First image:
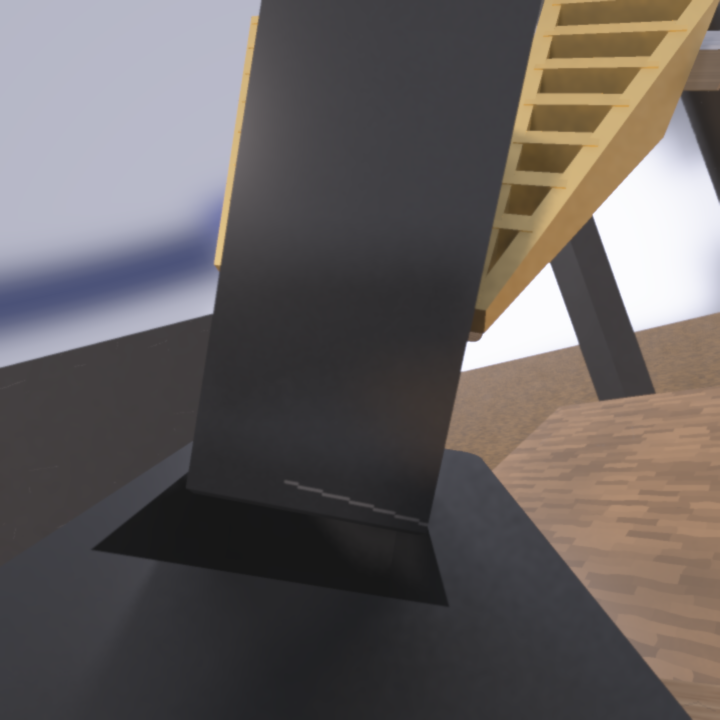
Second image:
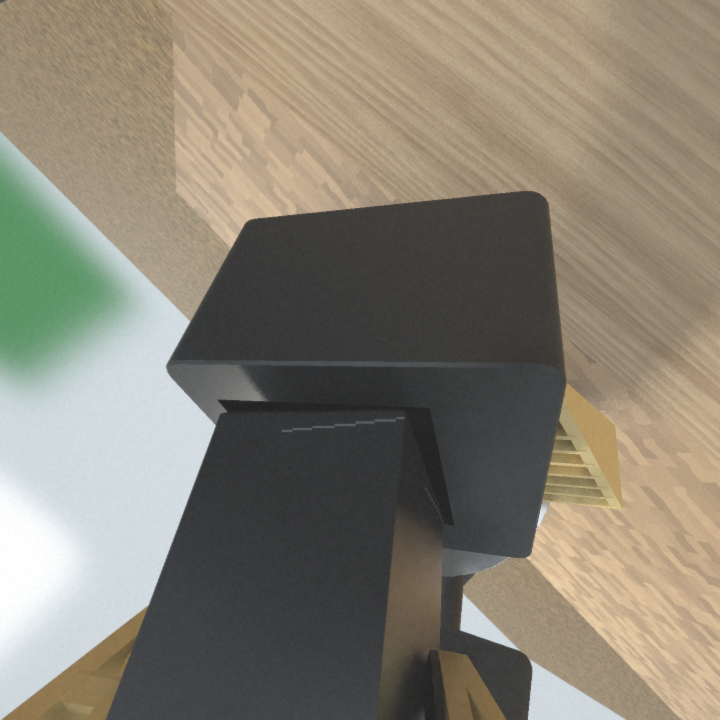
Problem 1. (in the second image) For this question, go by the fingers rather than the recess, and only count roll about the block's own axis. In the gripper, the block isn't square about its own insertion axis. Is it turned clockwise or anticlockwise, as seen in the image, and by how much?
anticlockwise, 21°
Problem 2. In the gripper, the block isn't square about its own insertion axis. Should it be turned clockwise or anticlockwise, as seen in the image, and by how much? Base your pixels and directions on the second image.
clockwise, 21°
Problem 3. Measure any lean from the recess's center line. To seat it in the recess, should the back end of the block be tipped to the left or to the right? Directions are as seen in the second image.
left
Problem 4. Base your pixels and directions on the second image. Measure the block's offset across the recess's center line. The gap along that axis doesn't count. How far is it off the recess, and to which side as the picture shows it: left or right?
0.9 mm to the left
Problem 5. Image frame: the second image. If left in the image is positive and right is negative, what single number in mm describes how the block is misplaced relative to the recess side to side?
+0.9 mm
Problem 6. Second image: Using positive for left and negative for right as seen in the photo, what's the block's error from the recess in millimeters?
+0.9 mm
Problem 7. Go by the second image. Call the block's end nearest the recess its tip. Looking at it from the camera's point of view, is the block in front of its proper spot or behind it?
front
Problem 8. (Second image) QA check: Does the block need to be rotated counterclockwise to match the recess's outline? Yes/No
No
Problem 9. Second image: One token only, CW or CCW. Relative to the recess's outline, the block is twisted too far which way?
CCW
